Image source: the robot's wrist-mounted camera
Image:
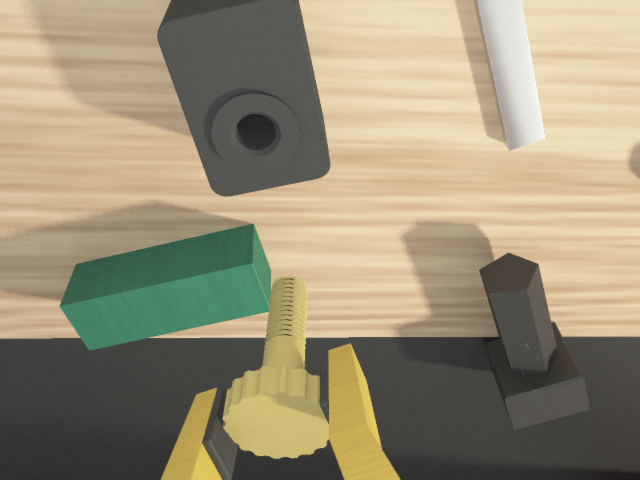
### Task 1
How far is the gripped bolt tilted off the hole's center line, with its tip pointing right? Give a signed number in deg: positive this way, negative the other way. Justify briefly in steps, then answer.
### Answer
Tip at [289, 288]
30 mm back along its center line: [282, 379]
If it were straight, that would be at [292, 376]
The difference has a component of 10.2 px left
At about 4.42 px/mm, that's 10.2 / 4.42 = 2.3 mm
Its rear end leans asin(2.3 / 30) = 4° that way, so its tip points right
So: +4
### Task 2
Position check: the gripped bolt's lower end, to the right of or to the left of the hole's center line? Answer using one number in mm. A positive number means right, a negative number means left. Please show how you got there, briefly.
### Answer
Tip at [289, 288], hole at [255, 134]
Gap along the axis ≈ 35.5 mm
Pushed straight in, it lands at [286, 212]
Its miss has a component of 30.7 px right
Scale that way ≈ 3.38 px/mm
Offset = 30.7 / 3.38 = 9.1 mm
So: +9.1
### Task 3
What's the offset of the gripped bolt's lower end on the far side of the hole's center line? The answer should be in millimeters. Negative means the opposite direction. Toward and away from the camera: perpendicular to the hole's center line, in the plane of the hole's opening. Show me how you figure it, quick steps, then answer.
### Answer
Tip at [289, 288], hole at [255, 134]
Gap along the axis ≈ 35.5 mm
Pushed straight in, it lands at [286, 212]
Its miss has a component of 77.3 px to the far side
Scale that way ≈ 2.9 px/mm
Offset = 77.3 / 2.9 = 26.7 mm
So: +26.7
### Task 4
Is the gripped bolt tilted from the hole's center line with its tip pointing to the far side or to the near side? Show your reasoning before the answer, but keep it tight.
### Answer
Tip at [289, 288]
30 mm back along its center line: [282, 379]
If it were straight, that would be at [292, 376]
The difference has a component of 3.3 px to the far side
At about 2.93 px/mm, that's 3.3 / 2.93 = 1.1 mm
Its rear end leans asin(1.1 / 30) = 2° that way, so its tip points to the near side
So: near side
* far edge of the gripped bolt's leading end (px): [289, 301]
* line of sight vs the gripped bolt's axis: 44°
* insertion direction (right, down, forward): [-0.06, -0.60, 0.80]
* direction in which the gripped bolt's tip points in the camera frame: [0.02, -0.63, 0.78]
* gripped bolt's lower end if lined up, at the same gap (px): [252, 204]
